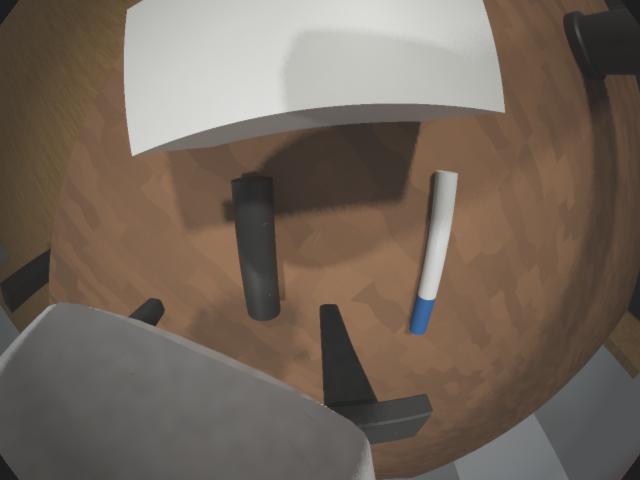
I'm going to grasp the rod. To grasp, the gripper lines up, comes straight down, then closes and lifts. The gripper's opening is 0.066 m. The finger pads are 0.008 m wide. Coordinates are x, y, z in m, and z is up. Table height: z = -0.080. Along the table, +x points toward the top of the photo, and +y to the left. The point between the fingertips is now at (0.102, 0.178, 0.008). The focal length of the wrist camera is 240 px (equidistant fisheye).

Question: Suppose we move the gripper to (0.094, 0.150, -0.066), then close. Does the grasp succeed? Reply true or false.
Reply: false
